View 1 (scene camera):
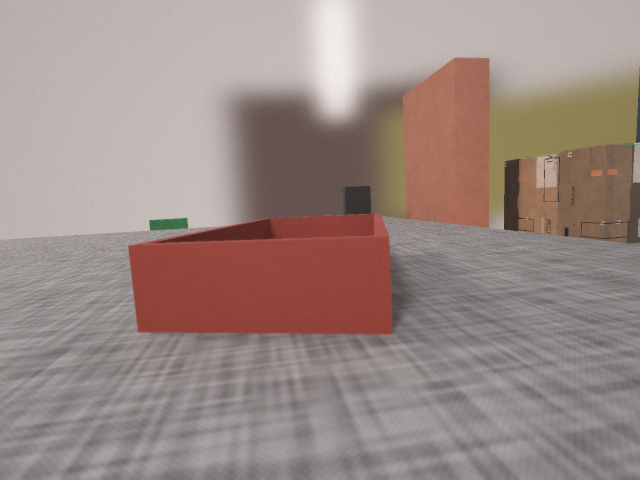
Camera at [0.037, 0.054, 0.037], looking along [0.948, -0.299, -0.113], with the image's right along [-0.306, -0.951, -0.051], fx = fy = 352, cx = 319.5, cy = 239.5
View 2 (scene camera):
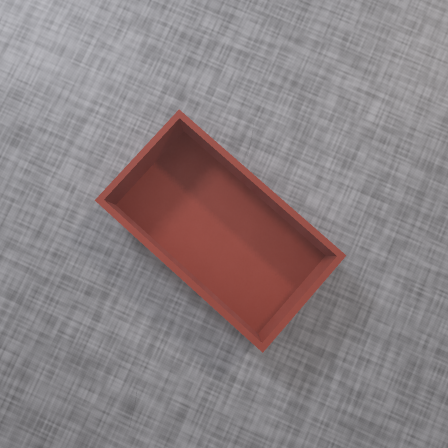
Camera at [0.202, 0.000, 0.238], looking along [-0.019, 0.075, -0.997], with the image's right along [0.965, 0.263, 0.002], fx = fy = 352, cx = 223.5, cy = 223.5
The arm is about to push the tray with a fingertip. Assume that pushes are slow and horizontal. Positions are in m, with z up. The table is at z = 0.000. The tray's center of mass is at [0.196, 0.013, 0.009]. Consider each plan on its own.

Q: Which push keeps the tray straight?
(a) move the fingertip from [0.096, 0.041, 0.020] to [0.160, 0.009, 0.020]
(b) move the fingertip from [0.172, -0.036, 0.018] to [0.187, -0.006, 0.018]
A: (b)

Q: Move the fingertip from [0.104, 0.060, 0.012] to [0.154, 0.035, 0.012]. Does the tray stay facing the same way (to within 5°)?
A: Yes

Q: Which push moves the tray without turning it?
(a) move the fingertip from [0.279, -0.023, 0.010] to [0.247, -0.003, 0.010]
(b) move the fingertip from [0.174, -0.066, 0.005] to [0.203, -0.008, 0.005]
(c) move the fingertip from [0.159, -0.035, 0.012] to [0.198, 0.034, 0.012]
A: (a)
